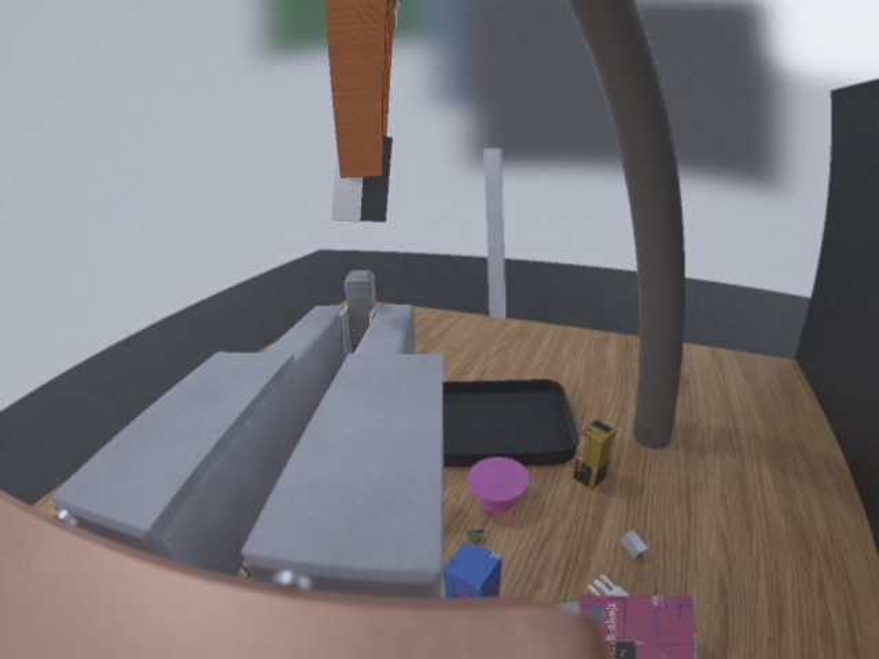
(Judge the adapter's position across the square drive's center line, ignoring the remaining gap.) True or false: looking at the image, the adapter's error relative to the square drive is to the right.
True

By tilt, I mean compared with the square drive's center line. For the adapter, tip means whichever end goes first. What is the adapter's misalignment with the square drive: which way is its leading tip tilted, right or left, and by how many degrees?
Left, 6.8 degrees

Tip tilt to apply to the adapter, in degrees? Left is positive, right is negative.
-6.8°

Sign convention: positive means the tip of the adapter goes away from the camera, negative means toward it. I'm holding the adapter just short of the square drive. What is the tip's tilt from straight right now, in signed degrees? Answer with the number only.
-6.5

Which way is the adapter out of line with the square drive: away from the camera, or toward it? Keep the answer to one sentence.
It is out of line toward the camera.

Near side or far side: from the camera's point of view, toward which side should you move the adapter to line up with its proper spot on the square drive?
Far side
